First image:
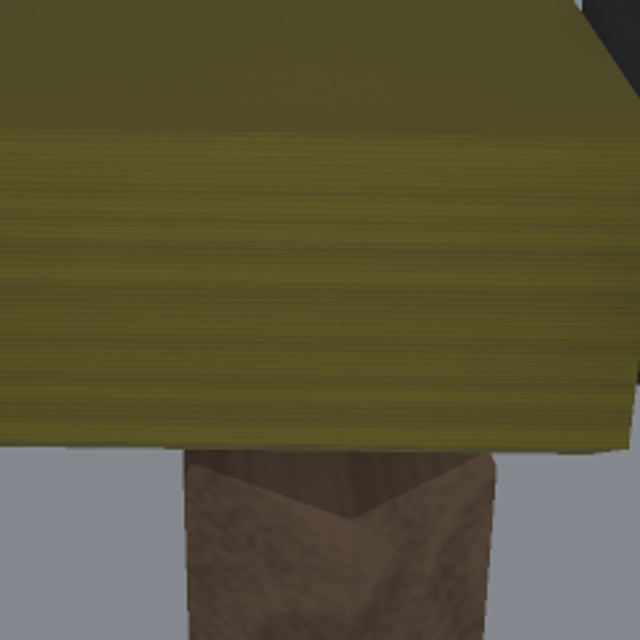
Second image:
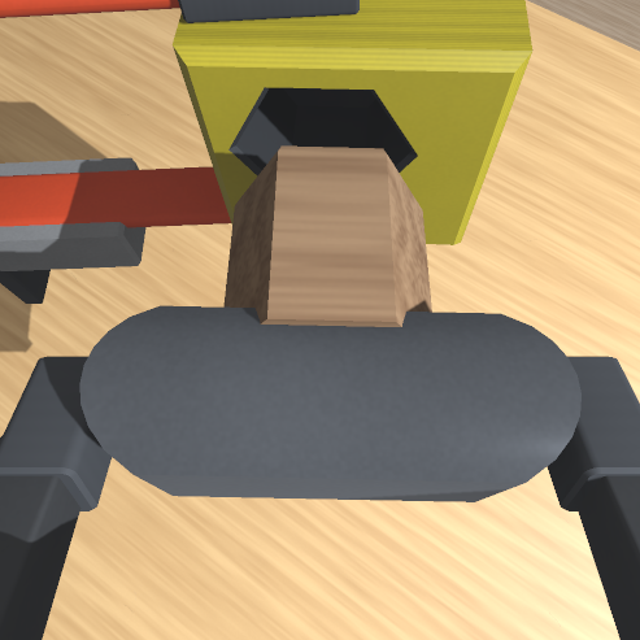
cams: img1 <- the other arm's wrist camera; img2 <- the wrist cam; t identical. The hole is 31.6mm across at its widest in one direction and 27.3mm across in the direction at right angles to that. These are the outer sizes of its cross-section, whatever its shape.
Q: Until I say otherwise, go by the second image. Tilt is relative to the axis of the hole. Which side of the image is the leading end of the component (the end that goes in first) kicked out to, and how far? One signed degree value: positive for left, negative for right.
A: 4°
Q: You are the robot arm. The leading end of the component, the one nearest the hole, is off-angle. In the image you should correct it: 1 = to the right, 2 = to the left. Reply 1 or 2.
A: 1
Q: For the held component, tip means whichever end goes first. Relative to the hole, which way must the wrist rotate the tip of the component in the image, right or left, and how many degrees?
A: Right, 4 degrees
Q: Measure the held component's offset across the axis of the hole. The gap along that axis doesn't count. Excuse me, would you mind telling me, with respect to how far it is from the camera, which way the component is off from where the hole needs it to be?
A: Too near the camera
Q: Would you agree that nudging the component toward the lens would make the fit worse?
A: Yes
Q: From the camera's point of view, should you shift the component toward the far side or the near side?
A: The far side
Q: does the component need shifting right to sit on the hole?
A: no
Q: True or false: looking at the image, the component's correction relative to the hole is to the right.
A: False
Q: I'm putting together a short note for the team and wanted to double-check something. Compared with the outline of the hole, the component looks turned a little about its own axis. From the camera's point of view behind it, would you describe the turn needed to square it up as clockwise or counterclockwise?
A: Counterclockwise
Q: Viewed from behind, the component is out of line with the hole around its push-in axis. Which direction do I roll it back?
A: Counterclockwise
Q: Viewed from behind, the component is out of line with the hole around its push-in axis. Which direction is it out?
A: Clockwise
